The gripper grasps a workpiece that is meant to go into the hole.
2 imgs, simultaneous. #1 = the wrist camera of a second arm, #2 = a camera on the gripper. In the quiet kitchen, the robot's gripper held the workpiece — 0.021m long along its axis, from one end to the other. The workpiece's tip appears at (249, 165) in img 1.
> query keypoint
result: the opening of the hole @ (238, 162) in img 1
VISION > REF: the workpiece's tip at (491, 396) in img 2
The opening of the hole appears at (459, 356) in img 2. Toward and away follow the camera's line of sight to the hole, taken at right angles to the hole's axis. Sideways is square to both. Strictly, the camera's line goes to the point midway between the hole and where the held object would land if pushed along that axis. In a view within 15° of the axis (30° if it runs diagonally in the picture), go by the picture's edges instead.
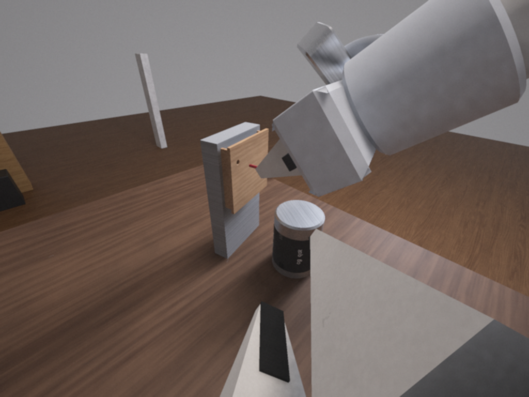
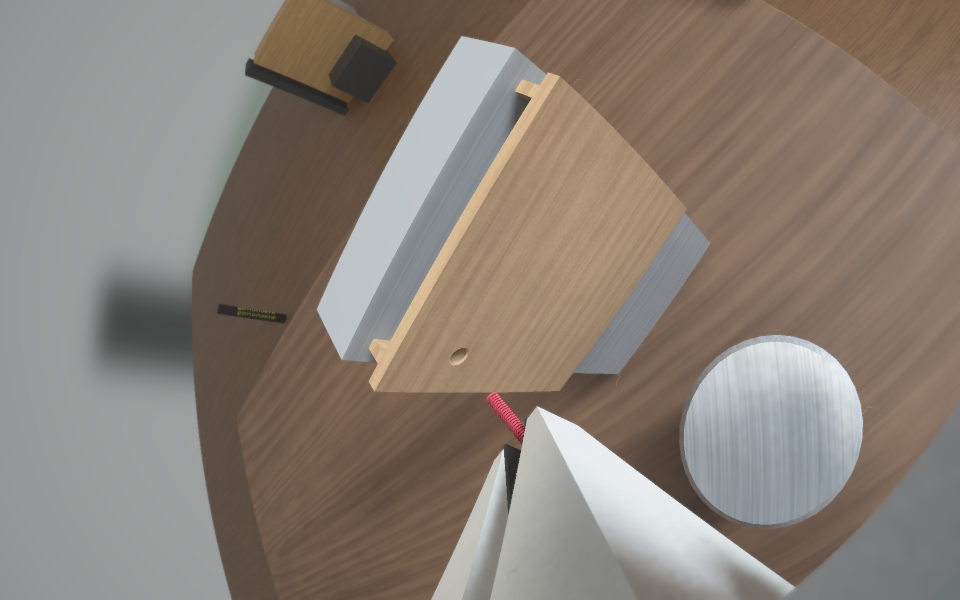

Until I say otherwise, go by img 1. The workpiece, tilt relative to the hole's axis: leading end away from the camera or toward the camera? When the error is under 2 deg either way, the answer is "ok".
ok
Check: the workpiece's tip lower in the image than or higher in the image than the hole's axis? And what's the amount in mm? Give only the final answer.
0.0 mm
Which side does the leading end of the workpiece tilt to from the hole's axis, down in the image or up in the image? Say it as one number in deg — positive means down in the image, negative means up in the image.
0
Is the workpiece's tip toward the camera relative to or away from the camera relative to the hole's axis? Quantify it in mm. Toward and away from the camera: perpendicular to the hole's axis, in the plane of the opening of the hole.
0.0 mm
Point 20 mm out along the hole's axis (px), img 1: (255, 166)
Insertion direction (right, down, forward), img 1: [-0.87, -0.28, 0.40]
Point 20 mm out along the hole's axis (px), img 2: (508, 417)
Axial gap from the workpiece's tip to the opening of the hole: 13.6 mm
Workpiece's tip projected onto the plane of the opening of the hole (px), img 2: (459, 356)
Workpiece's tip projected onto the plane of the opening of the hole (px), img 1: (238, 162)
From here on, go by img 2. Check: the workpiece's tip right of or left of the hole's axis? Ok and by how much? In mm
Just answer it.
0.0 mm
